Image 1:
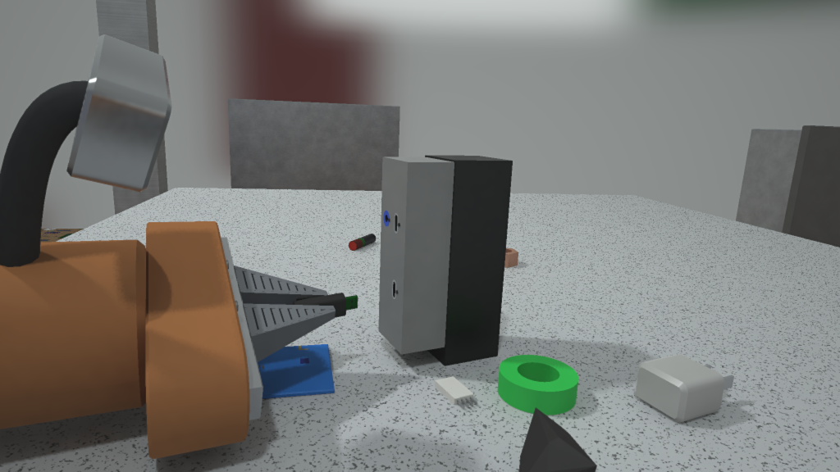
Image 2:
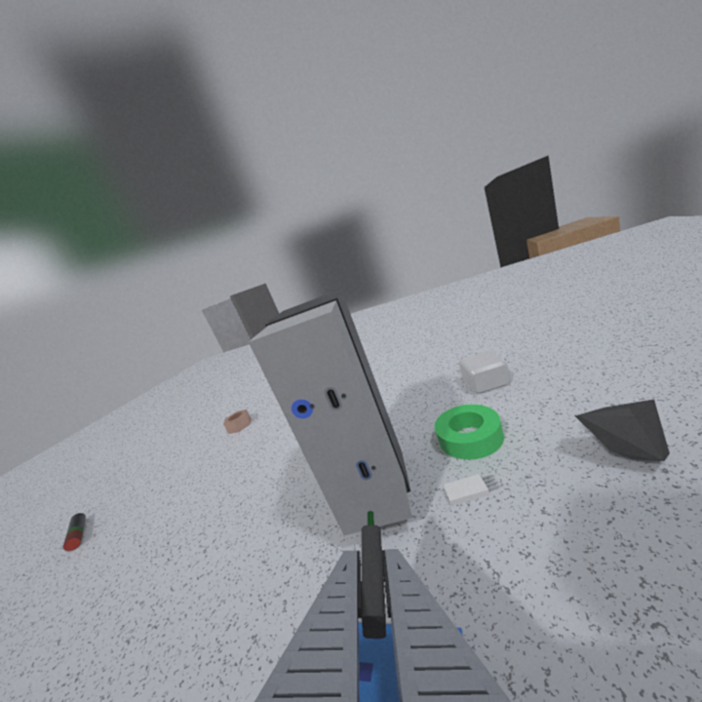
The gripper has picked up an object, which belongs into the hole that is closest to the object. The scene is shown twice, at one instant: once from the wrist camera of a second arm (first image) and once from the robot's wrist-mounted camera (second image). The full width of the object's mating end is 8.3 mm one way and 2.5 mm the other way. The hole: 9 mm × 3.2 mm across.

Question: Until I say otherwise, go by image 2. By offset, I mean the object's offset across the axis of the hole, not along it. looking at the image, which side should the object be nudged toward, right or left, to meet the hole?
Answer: left
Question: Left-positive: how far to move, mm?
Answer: 1.9 mm
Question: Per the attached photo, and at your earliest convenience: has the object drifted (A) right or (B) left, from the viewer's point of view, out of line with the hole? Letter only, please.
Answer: A
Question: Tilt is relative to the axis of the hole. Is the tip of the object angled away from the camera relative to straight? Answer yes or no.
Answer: no
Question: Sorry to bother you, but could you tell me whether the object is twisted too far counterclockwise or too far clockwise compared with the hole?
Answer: Clockwise
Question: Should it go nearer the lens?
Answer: Yes
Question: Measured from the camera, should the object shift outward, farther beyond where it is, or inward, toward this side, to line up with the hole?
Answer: Inward
